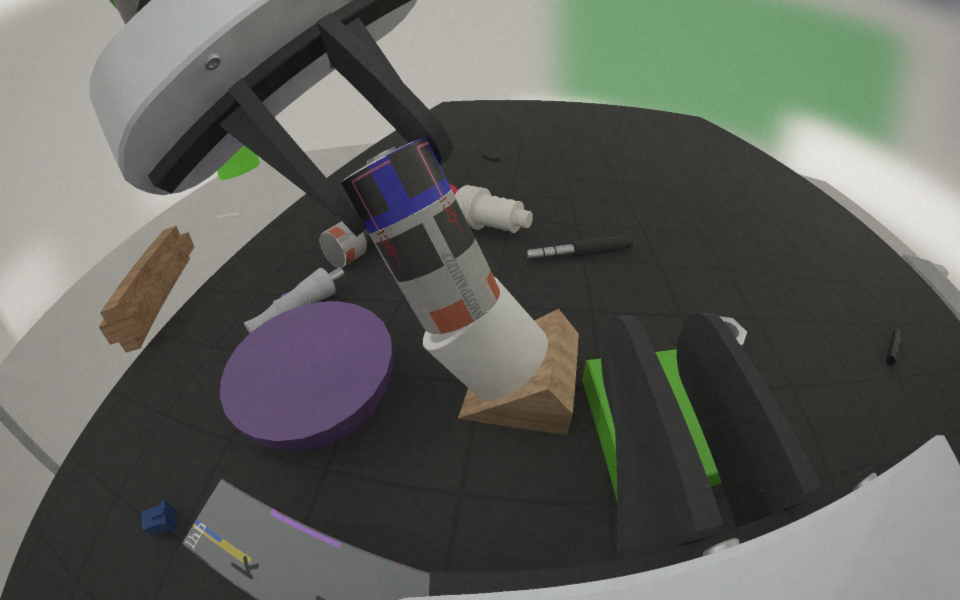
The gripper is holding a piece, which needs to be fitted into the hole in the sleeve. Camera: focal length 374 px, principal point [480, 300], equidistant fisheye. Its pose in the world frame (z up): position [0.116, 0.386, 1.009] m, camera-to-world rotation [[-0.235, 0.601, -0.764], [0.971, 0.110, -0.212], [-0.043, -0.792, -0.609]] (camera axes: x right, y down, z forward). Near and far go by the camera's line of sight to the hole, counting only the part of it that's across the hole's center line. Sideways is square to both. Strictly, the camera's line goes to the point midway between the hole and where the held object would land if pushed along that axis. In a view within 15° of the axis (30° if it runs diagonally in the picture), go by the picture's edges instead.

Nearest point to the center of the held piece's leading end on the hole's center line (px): [447, 300]
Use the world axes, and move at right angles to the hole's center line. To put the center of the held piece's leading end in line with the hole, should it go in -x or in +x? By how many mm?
11.9 mm -x
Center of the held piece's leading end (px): [461, 308]
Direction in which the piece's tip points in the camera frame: [0.41, 0.82, 0.40]
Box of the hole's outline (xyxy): [429, 282, 489, 341]
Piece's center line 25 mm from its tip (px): [423, 236]
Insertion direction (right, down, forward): [0.64, 0.69, 0.34]
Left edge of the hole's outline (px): [429, 338]
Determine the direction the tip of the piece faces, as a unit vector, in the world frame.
[0.08, 0.41, -0.91]
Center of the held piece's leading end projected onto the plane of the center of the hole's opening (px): [473, 320]
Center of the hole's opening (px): [458, 310]
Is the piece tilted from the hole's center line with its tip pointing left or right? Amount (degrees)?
14° left
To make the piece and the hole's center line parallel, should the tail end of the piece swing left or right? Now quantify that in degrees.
14° left
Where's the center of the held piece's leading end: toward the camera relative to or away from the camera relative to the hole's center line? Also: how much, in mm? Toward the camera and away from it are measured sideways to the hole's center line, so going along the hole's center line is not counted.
16.4 mm toward
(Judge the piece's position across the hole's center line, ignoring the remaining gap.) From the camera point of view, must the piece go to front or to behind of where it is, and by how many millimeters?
To behind, 16.4 mm
